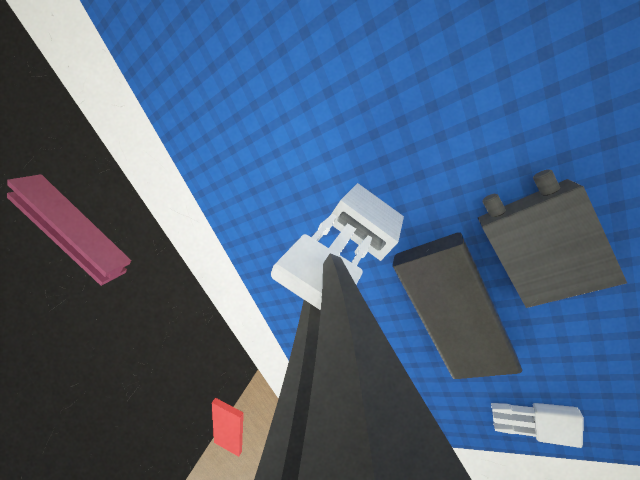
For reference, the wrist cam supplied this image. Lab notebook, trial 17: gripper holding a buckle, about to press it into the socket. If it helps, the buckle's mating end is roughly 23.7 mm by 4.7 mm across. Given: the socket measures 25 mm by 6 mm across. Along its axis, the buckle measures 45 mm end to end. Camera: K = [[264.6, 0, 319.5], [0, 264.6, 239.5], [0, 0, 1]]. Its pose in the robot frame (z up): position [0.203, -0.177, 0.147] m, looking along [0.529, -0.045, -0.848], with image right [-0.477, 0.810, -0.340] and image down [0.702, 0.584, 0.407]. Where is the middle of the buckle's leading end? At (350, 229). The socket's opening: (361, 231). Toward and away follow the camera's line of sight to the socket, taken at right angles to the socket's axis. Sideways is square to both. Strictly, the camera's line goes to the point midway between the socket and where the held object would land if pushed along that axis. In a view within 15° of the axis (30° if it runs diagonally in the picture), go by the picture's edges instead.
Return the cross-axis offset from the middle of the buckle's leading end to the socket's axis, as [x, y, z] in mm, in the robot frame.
[-1.9, 4.7, 0.0]

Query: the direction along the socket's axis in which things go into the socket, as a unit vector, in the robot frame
[0.00, 0.00, -1.00]

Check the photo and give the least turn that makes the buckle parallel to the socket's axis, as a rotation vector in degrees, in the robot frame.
[-1, -9, 0]

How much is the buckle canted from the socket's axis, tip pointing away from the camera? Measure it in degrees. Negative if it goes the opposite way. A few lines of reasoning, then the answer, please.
Tip at (350, 229)
30 mm back along its center line: (323, 267)
If it were straight, that would be at (330, 259)
The difference has a component of 10.7 px farther from the camera
At about 2.19 px/mm, that's 10.7 / 2.19 = 4.9 mm
Its back end leans asin(4.9 / 30) = 9° that way, so its tip points closer to the camera
=> -9

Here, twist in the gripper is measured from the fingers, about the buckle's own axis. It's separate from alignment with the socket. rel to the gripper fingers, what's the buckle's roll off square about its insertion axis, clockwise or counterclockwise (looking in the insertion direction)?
counterclockwise

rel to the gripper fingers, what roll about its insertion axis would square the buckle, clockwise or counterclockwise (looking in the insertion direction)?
clockwise

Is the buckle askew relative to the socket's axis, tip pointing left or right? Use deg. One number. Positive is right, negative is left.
2

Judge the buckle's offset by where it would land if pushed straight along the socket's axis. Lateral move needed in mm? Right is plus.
4.8 mm

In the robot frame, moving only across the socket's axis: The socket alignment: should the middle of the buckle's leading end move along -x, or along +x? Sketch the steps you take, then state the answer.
Move right ≈ 4.8 mm, along [-0.10, 1.00, 0.00]
Move farther from the camera ≈ -1.4 mm, along [1.00, 0.10, 0.00]
x: 4.8 × -0.1 + -1.4 × 1.0 = -1.9 mm
=> -x

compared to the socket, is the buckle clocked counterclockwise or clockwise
counterclockwise

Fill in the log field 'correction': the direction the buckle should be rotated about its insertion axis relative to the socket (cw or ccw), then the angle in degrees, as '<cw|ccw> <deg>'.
cw 6
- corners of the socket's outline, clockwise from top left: (342, 210), (387, 242), (379, 251), (335, 220)
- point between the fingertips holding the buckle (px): (322, 271)
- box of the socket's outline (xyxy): [335, 210, 387, 251]
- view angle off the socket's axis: 25 deg
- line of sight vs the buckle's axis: 36 deg
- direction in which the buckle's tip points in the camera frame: [0.43, -0.51, 0.75]
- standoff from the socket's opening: 1.0 mm
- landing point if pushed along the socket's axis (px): (350, 228)
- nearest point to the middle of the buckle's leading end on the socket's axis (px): (360, 232)
